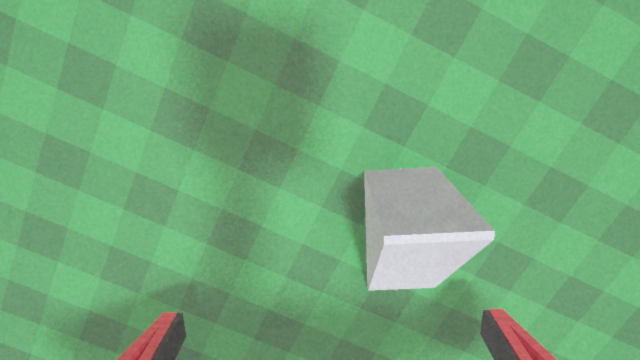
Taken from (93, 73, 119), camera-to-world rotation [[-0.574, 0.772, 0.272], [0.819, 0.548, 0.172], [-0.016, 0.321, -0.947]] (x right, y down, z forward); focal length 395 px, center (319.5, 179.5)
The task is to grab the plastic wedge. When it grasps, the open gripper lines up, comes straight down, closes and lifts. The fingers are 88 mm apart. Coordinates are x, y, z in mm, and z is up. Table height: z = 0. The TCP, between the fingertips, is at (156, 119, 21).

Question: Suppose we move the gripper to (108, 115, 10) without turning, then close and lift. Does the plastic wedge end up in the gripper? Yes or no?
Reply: Yes
